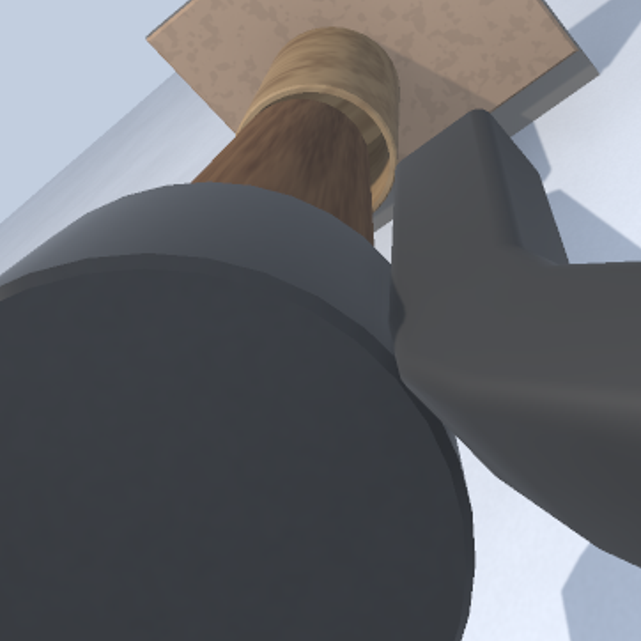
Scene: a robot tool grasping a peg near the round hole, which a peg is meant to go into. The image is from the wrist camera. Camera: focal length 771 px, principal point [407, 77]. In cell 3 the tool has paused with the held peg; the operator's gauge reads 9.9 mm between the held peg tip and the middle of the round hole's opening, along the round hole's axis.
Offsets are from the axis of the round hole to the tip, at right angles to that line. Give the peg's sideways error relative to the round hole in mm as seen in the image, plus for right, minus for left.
-1.8 mm

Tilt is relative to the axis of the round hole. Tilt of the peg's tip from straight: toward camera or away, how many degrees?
Away, 15.1°

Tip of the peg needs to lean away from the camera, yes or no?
No

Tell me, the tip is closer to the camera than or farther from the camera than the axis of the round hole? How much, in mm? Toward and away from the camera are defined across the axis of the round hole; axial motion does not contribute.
4.2 mm closer

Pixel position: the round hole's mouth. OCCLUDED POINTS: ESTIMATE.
[314, 162]

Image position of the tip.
[302, 163]

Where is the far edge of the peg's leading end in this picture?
[288, 215]

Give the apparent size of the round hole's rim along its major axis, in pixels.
151

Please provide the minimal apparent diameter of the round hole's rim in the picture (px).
135

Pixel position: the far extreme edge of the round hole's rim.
[296, 225]

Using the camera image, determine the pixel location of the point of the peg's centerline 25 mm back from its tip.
[287, 204]

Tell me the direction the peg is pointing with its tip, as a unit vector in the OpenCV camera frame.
[-0.06, -0.09, 0.99]

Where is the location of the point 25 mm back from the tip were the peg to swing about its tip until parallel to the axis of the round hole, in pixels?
[276, 252]

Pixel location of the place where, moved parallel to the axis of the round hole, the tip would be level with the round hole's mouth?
[310, 137]
